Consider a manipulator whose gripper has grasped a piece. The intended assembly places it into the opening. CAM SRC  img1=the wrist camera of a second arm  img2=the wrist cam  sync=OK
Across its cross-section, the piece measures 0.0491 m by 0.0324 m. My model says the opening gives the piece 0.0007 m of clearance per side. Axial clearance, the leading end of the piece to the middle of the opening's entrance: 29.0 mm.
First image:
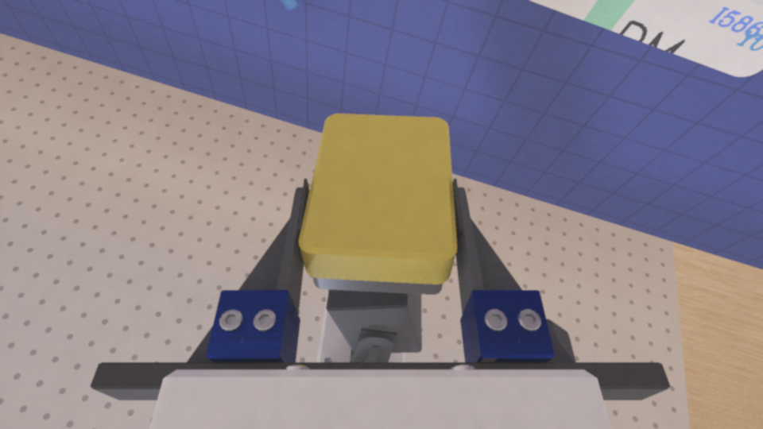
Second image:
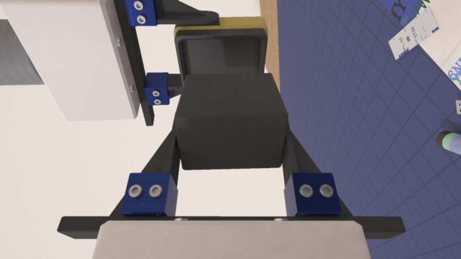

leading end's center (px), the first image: [369, 254]
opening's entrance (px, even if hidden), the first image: [382, 220]
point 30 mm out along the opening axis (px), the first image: [381, 265]
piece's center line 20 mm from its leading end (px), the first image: [379, 279]
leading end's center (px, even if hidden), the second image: [229, 98]
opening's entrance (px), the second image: [222, 64]
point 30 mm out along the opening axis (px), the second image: [222, 92]
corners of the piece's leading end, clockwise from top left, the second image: [187, 75], [270, 73], [266, 118], [192, 120]
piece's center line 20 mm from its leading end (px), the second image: [230, 115]
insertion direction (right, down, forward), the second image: [-0.03, -0.72, 0.69]
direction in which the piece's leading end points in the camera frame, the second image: [-0.02, -0.56, 0.82]
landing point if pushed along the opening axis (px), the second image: [228, 70]
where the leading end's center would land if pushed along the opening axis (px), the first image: [368, 211]

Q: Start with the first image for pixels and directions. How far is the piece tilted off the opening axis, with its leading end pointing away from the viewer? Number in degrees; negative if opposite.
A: 1

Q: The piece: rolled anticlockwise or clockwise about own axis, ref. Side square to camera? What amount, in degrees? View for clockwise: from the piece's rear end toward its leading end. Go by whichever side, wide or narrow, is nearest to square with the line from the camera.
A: 22 degrees anticlockwise

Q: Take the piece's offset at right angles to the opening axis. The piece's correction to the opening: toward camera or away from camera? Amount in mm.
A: Toward camera, 4 mm.

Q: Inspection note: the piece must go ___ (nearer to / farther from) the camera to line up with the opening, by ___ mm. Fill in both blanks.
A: Nearer to, 4 mm

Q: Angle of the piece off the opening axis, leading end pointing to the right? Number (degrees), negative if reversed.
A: -12

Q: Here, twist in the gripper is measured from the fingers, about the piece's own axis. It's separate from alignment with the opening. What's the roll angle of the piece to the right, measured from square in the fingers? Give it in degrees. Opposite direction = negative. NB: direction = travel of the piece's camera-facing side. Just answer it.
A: -1

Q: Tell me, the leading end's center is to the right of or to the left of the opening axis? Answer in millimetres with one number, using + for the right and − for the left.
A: -5
